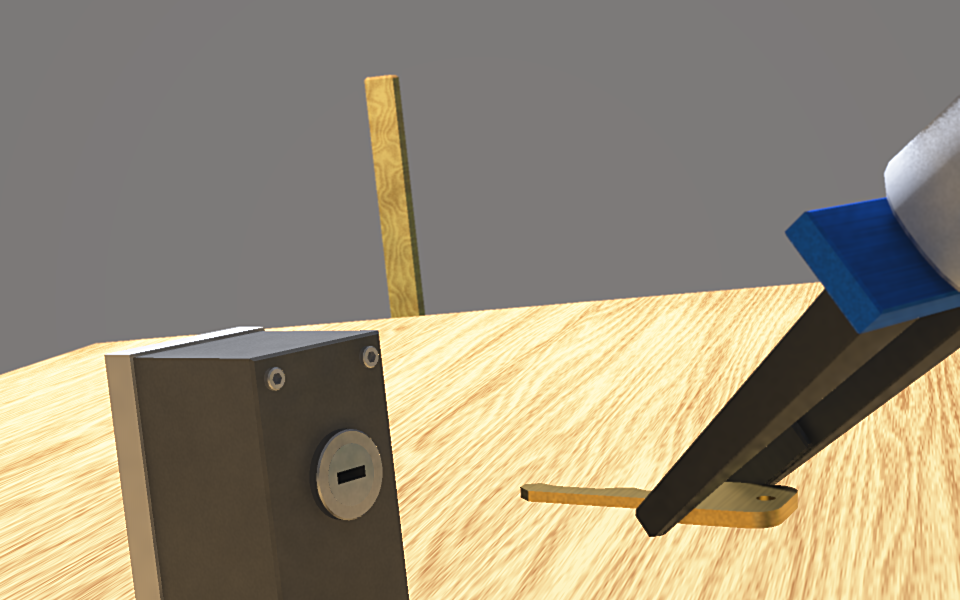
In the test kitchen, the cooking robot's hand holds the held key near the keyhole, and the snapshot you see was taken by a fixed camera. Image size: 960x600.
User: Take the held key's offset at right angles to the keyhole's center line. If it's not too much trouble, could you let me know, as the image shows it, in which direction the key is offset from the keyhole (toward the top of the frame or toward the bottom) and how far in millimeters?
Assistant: Toward the bottom of the frame, 1.0 mm

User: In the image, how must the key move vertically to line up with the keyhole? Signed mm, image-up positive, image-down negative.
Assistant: +1.0 mm

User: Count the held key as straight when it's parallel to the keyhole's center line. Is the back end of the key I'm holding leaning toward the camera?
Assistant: No.

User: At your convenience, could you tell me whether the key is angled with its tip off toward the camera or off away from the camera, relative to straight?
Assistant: Toward

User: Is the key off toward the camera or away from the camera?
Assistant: away from the camera

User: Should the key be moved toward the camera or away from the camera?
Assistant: toward the camera

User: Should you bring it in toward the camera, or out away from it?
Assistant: In toward the camera
